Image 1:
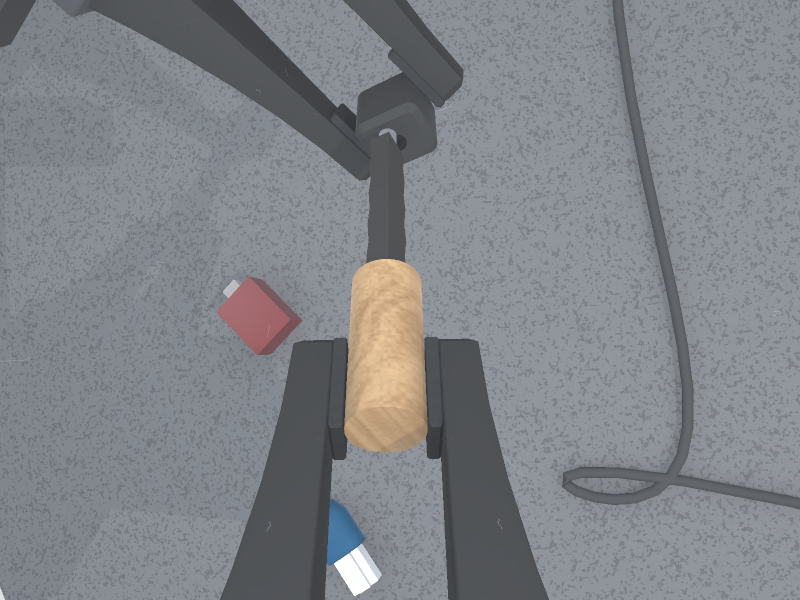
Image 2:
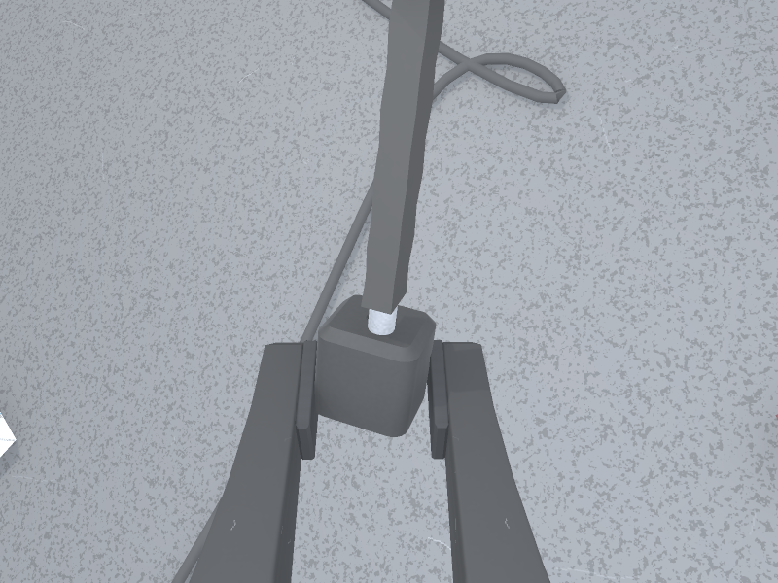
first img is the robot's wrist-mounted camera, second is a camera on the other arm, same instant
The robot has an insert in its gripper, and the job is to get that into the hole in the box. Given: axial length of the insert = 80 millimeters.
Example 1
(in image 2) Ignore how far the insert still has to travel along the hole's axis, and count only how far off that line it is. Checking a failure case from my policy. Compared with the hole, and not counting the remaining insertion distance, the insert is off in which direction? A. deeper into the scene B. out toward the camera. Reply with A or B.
B

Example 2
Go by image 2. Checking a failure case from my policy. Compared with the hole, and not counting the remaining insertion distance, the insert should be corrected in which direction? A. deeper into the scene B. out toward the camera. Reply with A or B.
A
